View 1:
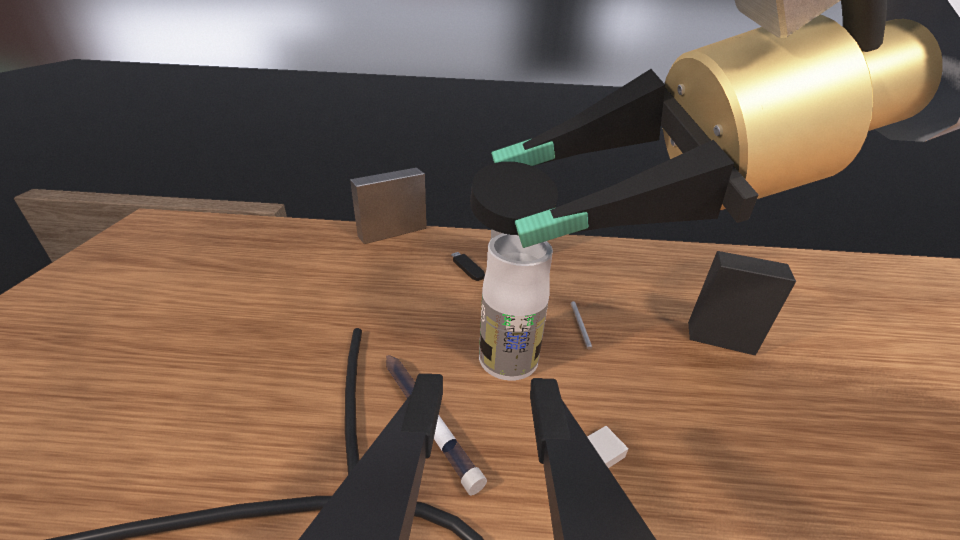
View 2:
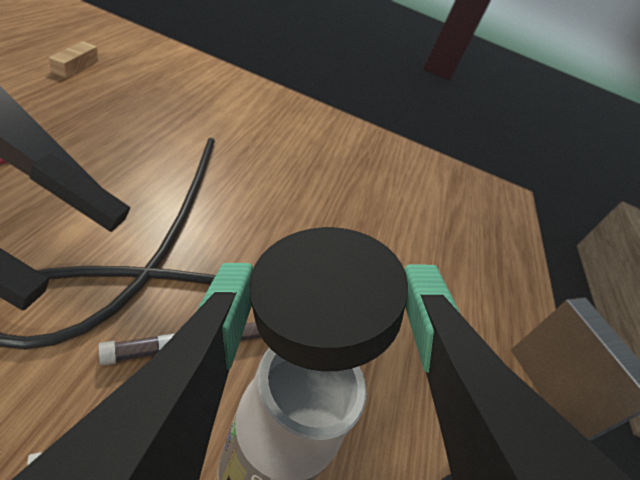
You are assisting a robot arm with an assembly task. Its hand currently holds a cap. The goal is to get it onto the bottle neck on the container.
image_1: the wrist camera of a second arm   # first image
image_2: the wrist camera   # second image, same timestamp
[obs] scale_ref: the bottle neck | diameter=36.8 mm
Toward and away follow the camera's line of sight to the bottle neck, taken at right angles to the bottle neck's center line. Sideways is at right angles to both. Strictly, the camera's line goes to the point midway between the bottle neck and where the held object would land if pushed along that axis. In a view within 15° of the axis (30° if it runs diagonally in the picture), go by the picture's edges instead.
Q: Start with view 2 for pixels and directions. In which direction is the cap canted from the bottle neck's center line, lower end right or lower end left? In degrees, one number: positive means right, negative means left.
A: +16

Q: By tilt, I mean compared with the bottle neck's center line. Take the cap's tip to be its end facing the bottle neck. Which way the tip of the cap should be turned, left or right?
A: It should be turned to the left.

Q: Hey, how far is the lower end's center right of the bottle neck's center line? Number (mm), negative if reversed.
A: -7.1

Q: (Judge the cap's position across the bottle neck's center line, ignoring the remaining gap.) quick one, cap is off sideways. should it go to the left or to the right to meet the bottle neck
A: to the right

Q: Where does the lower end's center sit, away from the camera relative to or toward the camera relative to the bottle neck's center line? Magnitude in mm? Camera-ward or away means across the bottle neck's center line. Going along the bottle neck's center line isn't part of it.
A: Away, 6.5 mm

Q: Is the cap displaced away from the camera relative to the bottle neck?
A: Yes
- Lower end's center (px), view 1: [511, 205]
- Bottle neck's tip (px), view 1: [520, 246]
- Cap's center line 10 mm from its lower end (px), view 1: [514, 190]
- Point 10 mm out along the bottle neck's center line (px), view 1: [522, 231]
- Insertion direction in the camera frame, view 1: [-0.04, 0.83, 0.55]
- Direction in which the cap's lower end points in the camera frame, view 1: [-0.09, 0.63, 0.77]
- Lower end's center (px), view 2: [328, 304]
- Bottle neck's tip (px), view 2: [313, 380]
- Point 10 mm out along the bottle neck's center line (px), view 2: [322, 365]
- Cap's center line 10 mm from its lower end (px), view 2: [328, 282]
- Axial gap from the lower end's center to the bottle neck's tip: 28.4 mm
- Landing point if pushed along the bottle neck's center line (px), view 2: [303, 354]
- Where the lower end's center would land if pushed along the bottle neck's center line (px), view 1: [507, 251]
